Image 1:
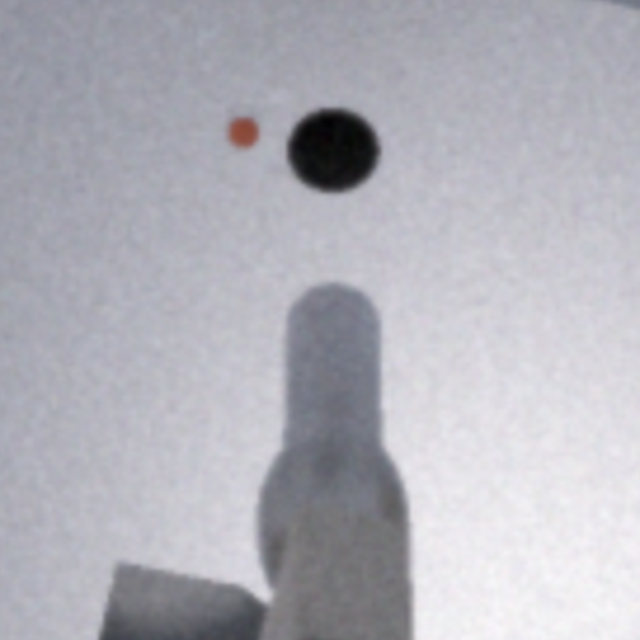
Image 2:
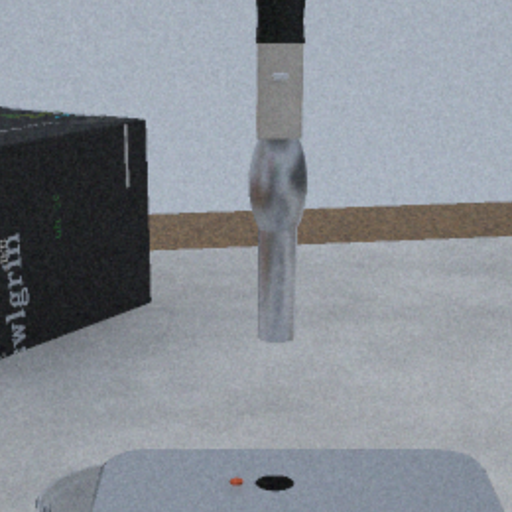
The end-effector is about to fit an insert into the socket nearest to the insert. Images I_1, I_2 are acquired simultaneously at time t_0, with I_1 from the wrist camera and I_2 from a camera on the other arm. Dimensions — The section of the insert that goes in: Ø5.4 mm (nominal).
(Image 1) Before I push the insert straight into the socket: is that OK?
Yes. It's lined up and straight, so slide it straight in.
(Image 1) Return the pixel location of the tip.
x=333, y=322
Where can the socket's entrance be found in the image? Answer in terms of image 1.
x=333, y=150
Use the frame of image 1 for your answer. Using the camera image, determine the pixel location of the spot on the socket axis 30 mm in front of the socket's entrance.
x=333, y=385
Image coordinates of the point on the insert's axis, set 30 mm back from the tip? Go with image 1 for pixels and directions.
x=333, y=611
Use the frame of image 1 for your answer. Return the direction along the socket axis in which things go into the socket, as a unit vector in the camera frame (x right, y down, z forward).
[0.00, -0.55, 0.83]
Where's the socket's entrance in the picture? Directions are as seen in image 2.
x=274, y=482
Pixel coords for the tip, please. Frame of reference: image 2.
x=276, y=337
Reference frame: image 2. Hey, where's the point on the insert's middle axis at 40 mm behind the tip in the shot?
x=279, y=43
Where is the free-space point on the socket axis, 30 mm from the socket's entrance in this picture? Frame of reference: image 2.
x=277, y=288
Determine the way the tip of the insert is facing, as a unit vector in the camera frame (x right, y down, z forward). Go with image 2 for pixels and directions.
[0.00, 0.92, 0.39]
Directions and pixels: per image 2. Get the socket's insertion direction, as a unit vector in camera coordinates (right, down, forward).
[0.00, 0.92, 0.39]
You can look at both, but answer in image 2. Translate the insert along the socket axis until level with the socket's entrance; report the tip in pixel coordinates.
x=274, y=482
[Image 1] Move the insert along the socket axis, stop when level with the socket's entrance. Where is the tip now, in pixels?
x=333, y=150
